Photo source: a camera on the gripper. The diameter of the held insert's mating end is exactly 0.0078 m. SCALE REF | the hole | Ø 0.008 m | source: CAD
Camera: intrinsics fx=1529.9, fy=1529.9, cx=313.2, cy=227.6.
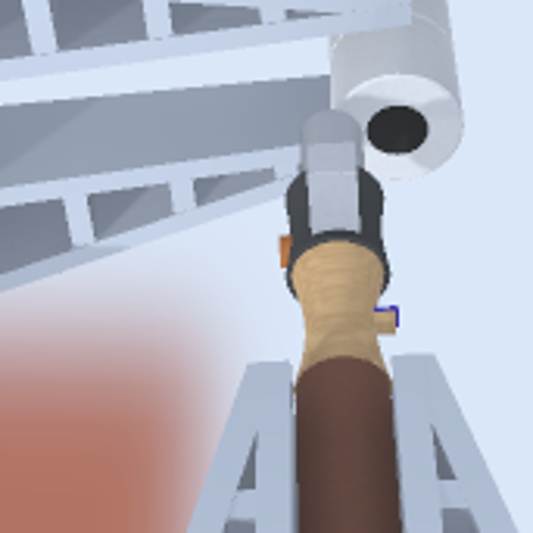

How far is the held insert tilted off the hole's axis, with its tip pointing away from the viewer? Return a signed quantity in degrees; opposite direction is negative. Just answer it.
0

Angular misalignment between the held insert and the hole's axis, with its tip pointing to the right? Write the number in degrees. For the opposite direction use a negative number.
-1

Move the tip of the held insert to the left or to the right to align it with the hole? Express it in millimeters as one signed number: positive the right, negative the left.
8.4

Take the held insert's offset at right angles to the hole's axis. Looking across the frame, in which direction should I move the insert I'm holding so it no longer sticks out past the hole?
To the right.

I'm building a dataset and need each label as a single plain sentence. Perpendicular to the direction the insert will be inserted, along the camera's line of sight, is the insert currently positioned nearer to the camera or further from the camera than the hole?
It is positioned nearer to the camera.

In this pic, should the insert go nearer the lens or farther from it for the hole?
Farther
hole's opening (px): (397, 130)
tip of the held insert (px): (331, 133)
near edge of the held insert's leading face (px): (329, 108)
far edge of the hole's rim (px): (398, 154)
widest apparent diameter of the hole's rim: 62 px
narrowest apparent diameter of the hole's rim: 49 px
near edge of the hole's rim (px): (396, 105)
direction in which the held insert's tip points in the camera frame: [-0.02, -0.65, 0.76]
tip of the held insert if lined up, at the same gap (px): (399, 150)
